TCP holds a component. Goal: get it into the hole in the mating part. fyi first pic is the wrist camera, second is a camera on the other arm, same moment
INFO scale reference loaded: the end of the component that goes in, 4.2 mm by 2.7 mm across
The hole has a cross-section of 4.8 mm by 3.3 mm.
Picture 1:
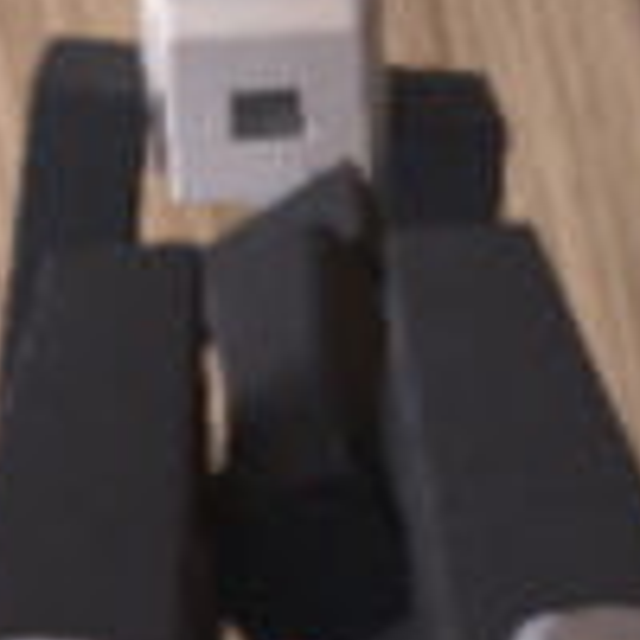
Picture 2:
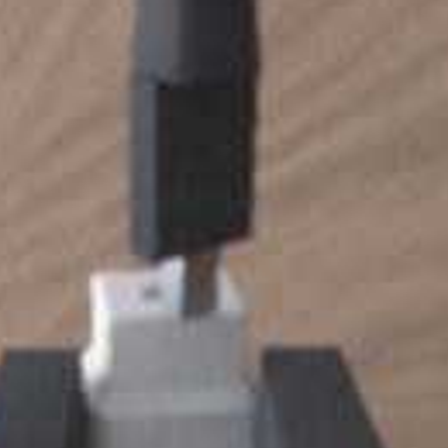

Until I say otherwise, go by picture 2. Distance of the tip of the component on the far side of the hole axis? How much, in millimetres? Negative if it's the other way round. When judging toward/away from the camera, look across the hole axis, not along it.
-4.9
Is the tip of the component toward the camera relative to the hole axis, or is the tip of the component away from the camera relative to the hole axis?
toward
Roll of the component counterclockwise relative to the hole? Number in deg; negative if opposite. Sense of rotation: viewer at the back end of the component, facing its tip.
29
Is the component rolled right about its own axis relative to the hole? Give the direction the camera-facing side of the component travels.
yes
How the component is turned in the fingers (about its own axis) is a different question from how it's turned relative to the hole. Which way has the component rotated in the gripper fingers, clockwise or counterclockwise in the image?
Counterclockwise
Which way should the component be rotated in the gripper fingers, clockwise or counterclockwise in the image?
Clockwise
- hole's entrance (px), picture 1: [268, 116]
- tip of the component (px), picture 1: [289, 193]
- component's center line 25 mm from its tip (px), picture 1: [297, 327]
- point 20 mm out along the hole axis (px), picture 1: [271, 213]
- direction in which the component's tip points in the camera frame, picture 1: [-0.02, -0.37, 0.93]
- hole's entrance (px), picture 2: [169, 291]
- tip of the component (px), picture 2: [190, 312]
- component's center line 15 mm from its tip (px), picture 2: [193, 146]
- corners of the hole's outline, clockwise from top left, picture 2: [141, 286], [192, 284], [198, 297], [145, 300]
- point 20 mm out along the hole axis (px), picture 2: [172, 72]
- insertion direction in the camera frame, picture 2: [-0.01, 0.87, 0.50]
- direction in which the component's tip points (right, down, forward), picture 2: [-0.01, 0.87, 0.50]
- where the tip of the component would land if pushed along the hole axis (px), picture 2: [190, 313]
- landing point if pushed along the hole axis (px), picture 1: [289, 192]
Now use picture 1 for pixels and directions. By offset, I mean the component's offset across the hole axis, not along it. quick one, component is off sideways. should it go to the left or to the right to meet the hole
to the left
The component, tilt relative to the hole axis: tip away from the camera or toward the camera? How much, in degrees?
0°
